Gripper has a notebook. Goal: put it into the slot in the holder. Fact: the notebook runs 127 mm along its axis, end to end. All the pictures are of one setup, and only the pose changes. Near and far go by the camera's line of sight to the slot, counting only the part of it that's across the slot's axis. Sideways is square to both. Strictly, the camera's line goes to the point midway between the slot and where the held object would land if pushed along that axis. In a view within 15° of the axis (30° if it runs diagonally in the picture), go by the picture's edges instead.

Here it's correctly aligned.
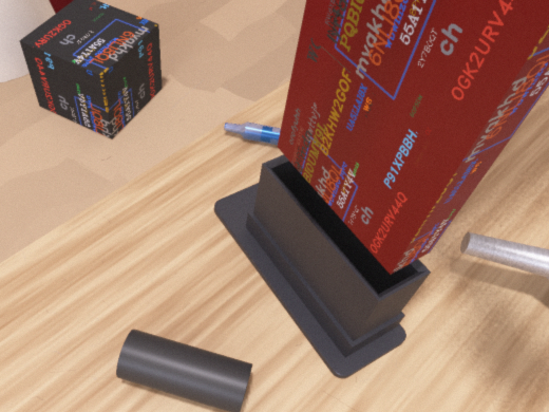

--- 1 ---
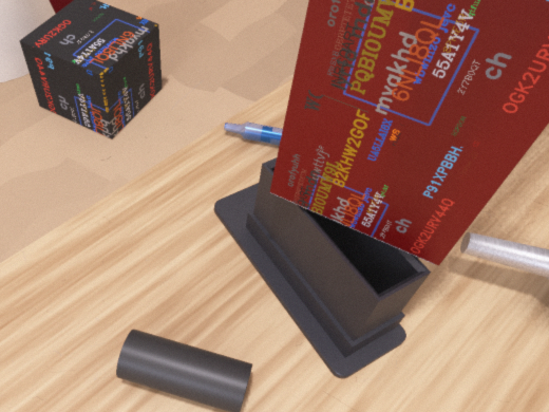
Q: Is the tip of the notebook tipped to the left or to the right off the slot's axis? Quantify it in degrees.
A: 0.0°

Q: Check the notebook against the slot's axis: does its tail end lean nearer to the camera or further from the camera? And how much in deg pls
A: 0.0°
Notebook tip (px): [358, 213]
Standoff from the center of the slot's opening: 0.20 cm

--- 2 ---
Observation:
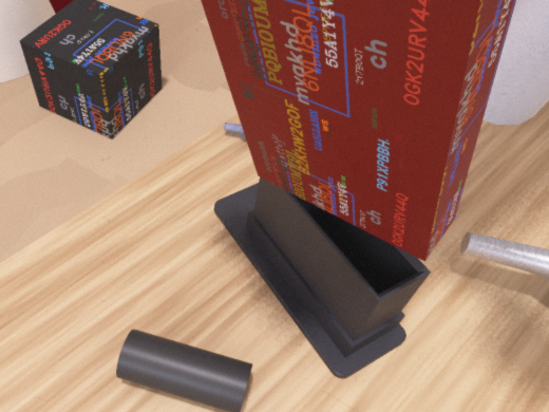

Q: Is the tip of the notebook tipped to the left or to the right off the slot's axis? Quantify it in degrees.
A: 13.5° right

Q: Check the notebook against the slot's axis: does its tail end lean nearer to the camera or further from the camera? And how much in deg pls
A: 12.7° nearer
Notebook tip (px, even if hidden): [348, 197]
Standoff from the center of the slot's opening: 1.94 cm

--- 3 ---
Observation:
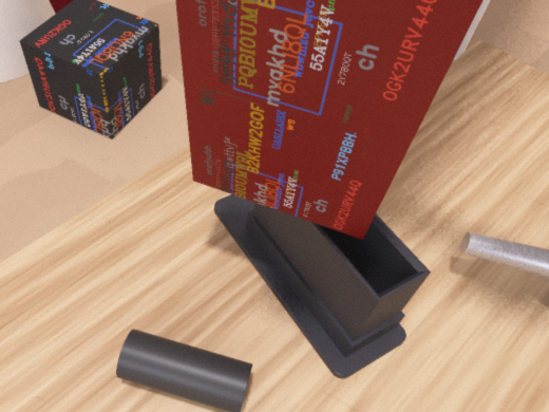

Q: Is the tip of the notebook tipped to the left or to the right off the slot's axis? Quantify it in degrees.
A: 1.1° right

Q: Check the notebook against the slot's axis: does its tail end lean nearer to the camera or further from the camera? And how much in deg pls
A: 7.4° nearer
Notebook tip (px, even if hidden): [282, 192]
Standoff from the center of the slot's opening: 0.60 cm

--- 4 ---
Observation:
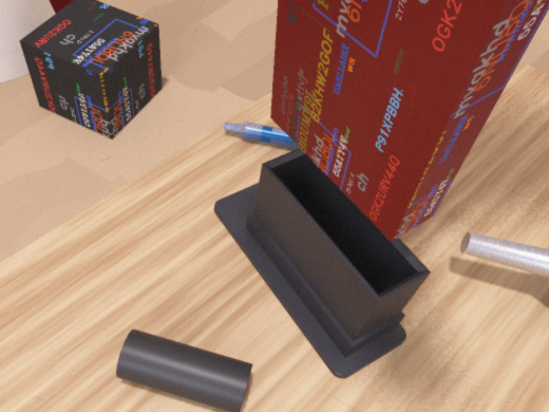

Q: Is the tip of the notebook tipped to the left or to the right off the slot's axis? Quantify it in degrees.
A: 3.7° right

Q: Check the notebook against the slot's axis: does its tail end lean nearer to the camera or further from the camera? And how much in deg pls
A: 4.4° nearer
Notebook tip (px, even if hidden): [345, 165]
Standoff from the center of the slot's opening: 2.34 cm

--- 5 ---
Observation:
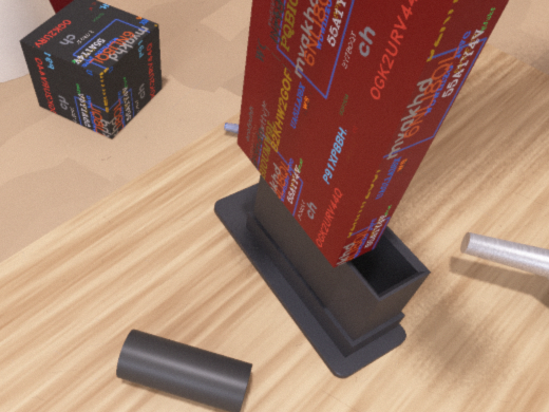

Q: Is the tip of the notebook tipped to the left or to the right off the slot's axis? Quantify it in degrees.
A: 0.0°

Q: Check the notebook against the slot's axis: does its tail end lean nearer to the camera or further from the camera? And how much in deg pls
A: 0.0°
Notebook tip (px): [300, 194]
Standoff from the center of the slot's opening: 0.51 cm

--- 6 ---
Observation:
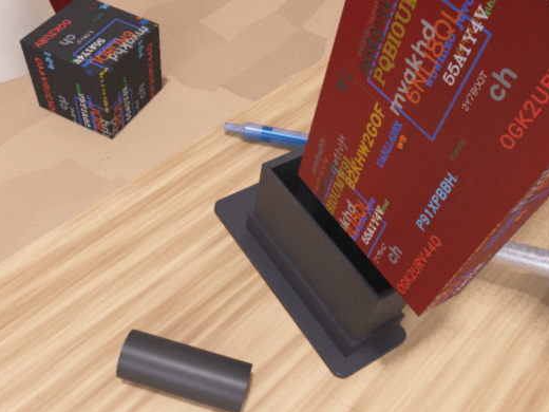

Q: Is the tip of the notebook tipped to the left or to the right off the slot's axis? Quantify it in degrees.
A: 0.4° left

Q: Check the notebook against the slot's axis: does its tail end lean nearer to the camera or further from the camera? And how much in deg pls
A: 0.2° nearer
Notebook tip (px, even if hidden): [372, 231]
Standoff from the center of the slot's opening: 1.14 cm
